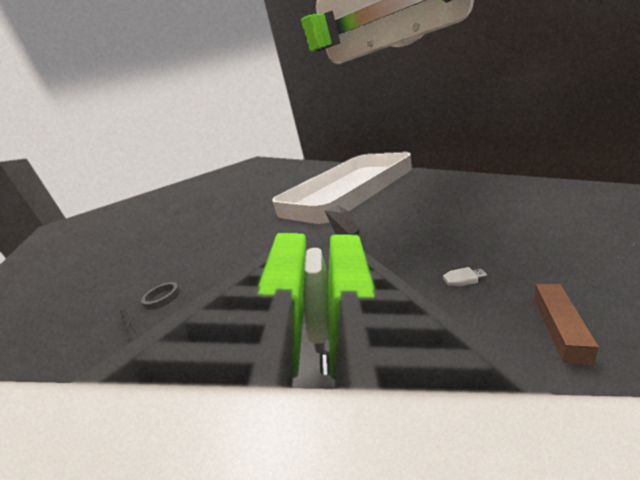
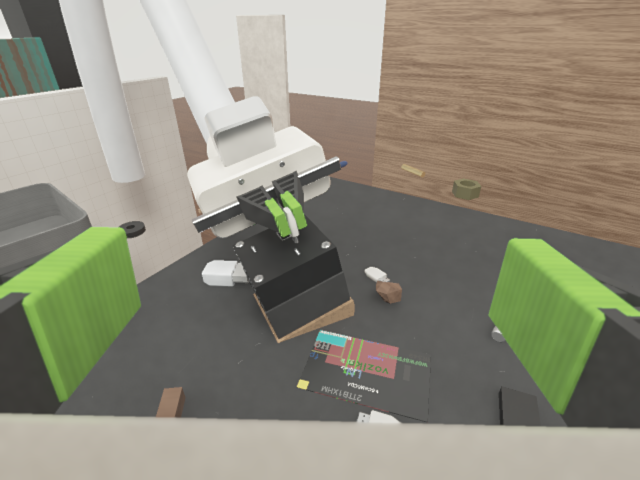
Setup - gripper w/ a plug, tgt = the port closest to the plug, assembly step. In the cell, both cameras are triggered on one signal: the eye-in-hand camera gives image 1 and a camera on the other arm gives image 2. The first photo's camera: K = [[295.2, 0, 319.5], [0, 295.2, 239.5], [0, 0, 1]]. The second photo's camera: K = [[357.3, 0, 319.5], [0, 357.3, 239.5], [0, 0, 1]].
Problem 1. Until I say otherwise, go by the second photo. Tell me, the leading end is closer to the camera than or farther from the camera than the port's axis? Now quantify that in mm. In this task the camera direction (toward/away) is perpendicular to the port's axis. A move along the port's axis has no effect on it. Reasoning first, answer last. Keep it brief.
The second photo: leading end at (295, 240), port at (297, 251)
The first photo: leading end at (320, 340), port at (325, 362)
Let g be the gap along the axis, d the offset away from the second photo's camera, and s the offset to the right in the second photo
s ≈ 1.3 mm
In the second photo it looks 7.5 mm out along the axis: 0.79 g + 0.61 d = 7.5
In the first photo it looks 5.1 mm out along the axis: 0.67 g - 0.74 d + 0.11 s = 5.1
Solving: g = 8.6 mm, d = 1.1 mm
=> 1.1 mm farther

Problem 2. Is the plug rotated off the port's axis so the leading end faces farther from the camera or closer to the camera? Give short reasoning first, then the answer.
If it were straight, the plug would be seen about 54° from end-on
It's seen about 60° from end-on
Its rear end leans 60 - 54 = 6° farther from the camera, so its leading end points closer to the camera
=> Closer

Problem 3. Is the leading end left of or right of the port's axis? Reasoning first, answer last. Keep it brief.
Leading end at (295, 240), port at (297, 251)
Gap along the axis ≈ 8.7 mm
Pushed straight in, it lands at (298, 249)
Its miss has a component of 1.8 px right
Scale that way ≈ 1.35 px/mm
Offset = 1.8 / 1.35 = 1.3 mm
=> Right

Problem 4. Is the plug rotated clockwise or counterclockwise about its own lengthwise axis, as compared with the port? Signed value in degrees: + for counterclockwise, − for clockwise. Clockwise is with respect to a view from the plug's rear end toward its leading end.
-2

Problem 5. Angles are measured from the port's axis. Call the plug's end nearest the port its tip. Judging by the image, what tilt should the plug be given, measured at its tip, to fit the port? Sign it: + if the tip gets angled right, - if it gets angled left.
3°

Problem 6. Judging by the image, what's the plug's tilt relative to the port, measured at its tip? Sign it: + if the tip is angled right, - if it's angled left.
-3°
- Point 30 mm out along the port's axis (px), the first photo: (327, 268)
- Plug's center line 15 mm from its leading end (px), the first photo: (316, 296)
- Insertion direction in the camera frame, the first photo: [-0.01, 0.90, 0.43]
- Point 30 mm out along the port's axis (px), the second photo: (285, 218)
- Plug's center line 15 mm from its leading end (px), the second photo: (290, 223)
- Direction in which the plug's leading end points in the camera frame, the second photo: [0.19, 0.83, 0.52]
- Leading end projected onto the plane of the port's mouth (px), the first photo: (319, 364)
